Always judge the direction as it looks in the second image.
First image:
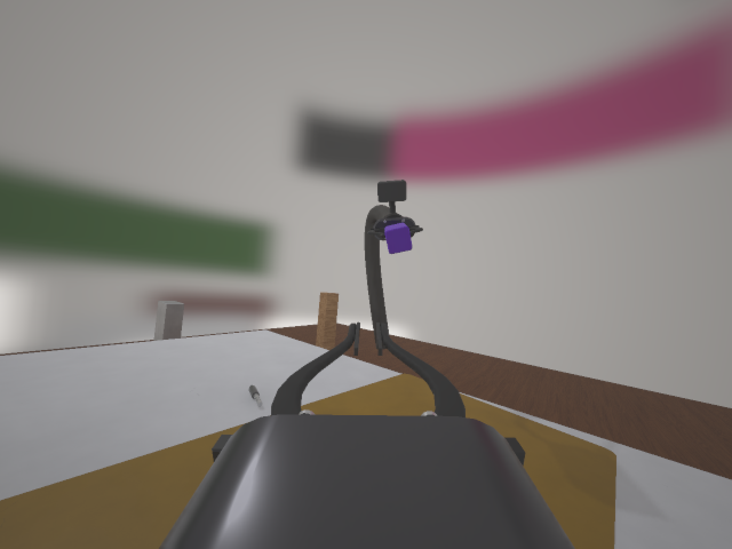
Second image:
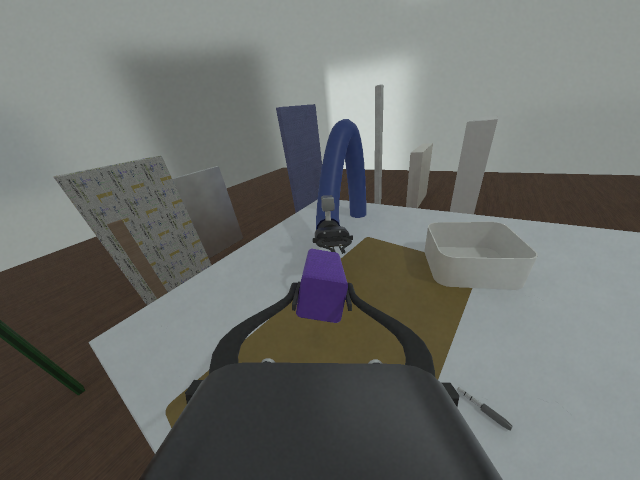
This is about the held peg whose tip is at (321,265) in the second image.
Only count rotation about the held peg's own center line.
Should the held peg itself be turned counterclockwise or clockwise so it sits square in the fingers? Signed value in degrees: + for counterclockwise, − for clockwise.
9
